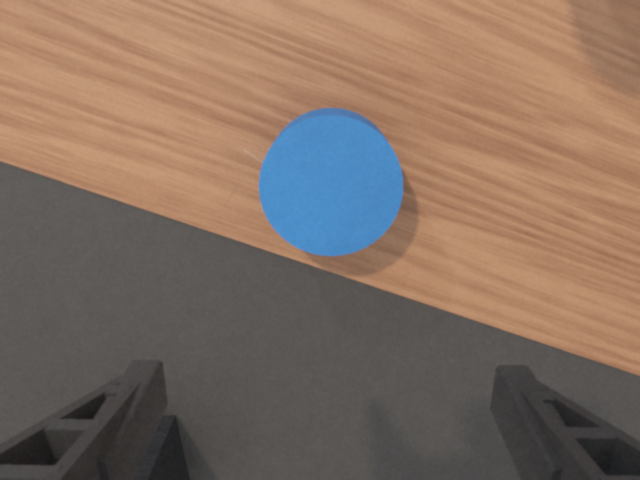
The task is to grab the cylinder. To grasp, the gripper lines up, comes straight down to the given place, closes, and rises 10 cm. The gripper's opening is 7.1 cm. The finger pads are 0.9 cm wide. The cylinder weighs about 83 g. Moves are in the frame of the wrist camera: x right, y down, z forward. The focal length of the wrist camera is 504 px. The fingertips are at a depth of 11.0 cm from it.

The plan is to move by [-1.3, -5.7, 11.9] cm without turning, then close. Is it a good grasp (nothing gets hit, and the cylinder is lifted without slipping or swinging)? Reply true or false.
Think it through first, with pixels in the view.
Open fingertips: [217, 184] and [373, 185]
Their height above the table: 2.0 cm
Way in: a finger hits the cylinder at [390, 202].
Answer: false

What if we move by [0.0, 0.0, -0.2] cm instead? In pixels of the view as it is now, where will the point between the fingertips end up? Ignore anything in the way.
[328, 387]

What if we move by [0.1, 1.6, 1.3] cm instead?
[330, 435]
